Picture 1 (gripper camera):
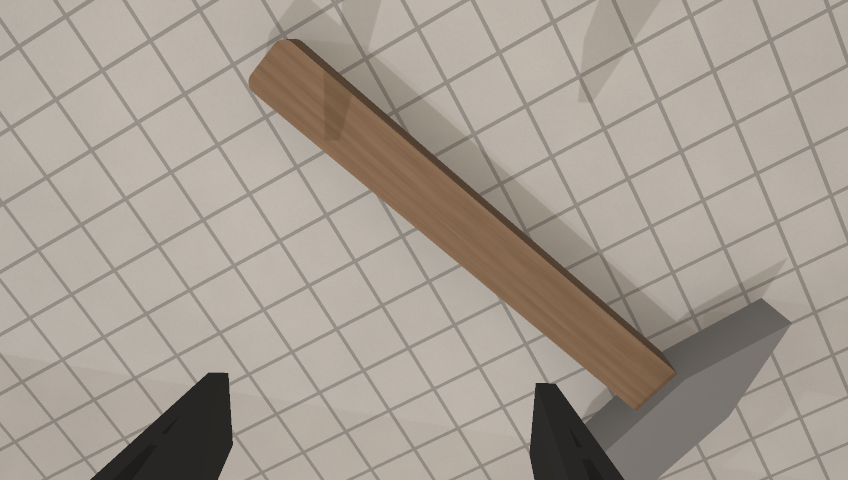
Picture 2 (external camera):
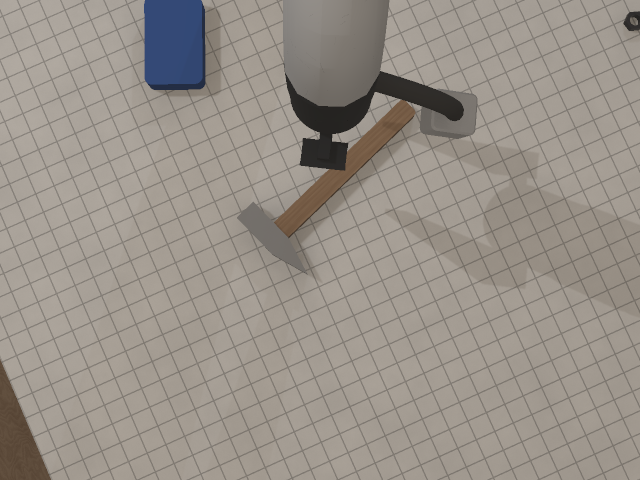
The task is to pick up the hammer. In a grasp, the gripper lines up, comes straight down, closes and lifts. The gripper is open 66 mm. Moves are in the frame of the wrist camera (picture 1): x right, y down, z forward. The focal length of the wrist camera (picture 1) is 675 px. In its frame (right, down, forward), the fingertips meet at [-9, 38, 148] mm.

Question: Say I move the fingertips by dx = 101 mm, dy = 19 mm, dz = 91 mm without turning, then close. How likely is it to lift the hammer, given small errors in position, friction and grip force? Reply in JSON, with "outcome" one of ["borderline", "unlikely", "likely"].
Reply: {"outcome": "borderline"}
